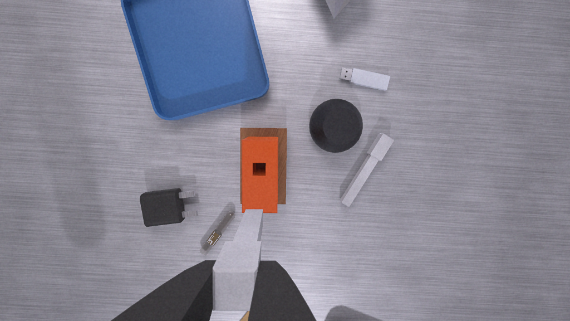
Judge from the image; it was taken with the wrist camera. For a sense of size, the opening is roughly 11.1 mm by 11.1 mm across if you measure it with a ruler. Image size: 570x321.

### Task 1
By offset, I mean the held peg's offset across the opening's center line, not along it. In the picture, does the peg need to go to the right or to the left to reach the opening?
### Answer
It needs to go to the left.
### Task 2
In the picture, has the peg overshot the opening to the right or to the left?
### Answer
It has overshot to the right.
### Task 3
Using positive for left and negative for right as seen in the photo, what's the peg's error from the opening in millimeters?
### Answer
-2 mm
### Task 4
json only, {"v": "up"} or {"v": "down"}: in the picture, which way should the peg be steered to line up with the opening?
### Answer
{"v": "up"}
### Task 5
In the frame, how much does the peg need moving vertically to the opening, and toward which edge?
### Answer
17 mm, toward the top edge
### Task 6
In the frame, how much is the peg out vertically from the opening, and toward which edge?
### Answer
17 mm, toward the bottom edge
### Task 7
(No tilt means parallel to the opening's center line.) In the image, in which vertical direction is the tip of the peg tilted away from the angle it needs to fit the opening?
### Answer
Down
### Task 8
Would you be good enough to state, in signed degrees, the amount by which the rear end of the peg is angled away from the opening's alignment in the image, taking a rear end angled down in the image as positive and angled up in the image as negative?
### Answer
-2.1°
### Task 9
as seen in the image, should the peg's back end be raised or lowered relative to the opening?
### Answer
it should be lowered.
